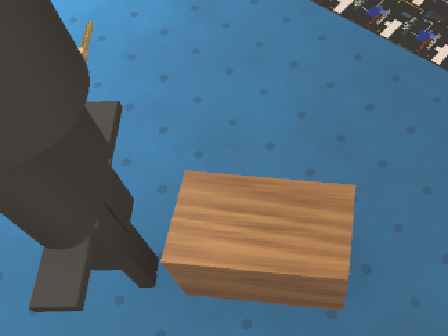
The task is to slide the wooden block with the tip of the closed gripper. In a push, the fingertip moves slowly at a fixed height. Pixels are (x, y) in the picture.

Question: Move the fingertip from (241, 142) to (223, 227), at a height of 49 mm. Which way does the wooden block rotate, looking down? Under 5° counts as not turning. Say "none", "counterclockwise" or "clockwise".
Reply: counterclockwise
